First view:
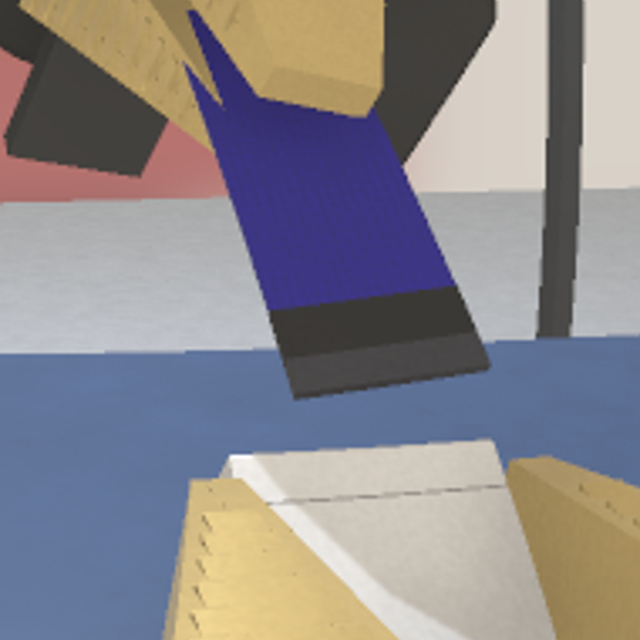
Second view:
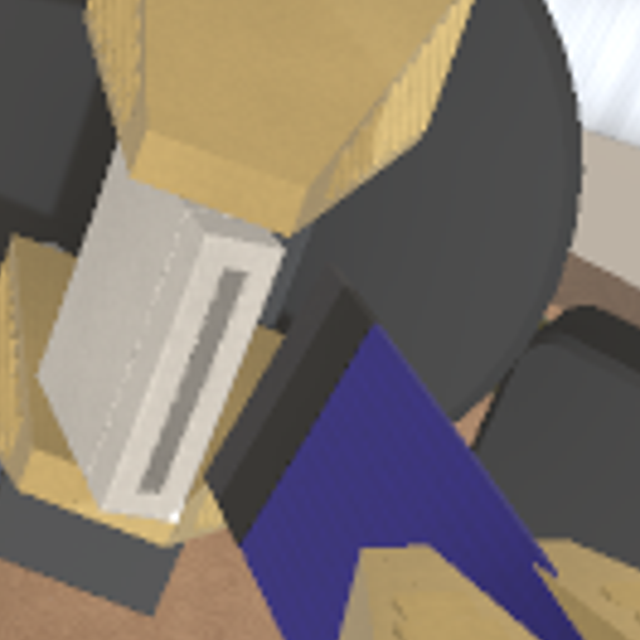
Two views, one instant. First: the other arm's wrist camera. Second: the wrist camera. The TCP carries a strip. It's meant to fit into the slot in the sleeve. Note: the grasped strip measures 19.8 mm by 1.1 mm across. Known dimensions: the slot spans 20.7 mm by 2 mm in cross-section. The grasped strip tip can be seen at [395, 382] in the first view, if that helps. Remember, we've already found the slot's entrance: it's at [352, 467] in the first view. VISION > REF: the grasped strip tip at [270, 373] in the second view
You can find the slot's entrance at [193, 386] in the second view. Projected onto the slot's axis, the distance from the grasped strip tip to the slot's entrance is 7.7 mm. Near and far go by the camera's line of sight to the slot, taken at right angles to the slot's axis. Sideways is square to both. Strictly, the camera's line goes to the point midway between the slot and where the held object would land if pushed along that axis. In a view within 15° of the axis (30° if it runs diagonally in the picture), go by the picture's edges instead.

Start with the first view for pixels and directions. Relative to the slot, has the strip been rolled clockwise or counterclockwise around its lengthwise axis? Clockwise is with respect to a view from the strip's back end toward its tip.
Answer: Clockwise
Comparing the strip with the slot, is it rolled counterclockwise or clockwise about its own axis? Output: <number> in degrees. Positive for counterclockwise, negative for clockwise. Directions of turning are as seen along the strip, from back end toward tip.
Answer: -9
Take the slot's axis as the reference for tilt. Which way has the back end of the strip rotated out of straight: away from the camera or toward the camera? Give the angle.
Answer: Away from the camera, 2°
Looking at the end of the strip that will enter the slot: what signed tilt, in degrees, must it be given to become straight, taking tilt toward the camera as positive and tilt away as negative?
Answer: -2°
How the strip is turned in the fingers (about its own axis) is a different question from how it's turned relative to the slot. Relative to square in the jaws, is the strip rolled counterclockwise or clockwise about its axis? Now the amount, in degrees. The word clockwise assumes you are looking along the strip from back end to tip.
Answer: Clockwise, 21°
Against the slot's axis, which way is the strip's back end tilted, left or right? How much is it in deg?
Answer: Left, 1°
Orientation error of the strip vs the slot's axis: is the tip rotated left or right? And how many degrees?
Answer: Right, 1°
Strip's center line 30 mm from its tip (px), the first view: [309, 161]
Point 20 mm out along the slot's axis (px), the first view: [301, 293]
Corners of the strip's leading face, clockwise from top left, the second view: [326, 261], [338, 266], [214, 479], [202, 475]
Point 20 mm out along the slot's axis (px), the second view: [274, 521]
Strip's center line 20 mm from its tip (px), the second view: [353, 513]
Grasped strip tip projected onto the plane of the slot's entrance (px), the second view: [238, 327]
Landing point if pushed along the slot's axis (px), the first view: [417, 452]
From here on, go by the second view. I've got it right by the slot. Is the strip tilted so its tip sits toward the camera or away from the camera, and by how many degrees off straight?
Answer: Tip away from the camera, 2°
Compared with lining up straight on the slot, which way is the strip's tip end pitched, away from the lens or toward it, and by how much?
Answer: Away from the lens, 2°
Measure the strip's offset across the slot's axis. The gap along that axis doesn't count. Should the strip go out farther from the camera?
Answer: Yes
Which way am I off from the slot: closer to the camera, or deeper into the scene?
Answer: Closer to the camera.
